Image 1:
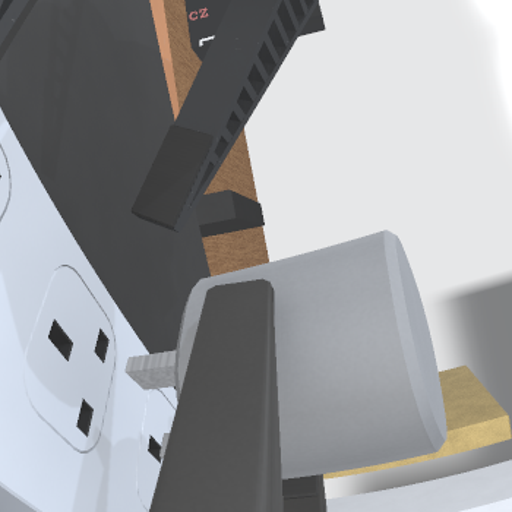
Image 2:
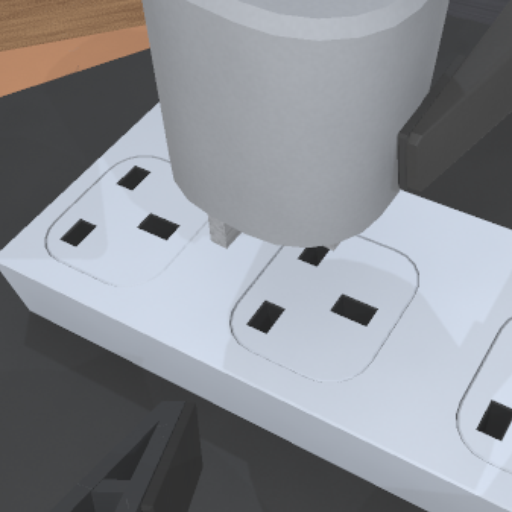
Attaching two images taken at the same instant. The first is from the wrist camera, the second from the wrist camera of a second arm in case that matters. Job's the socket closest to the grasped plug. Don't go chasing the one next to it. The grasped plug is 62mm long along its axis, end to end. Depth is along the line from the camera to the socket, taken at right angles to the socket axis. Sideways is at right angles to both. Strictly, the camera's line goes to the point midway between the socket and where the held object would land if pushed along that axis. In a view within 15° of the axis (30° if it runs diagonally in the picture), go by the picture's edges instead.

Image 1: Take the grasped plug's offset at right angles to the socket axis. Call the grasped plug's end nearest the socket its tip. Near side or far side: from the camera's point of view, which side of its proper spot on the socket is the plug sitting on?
Far side

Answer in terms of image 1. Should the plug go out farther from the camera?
No

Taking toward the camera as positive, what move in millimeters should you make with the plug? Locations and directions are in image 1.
5.3 mm

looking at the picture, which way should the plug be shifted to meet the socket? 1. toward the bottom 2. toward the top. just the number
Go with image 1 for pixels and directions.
2

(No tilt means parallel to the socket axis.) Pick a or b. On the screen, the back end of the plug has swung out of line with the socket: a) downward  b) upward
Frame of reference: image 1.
b

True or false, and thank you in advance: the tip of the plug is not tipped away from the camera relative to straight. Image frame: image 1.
False

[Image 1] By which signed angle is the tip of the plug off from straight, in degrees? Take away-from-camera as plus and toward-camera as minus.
+8°
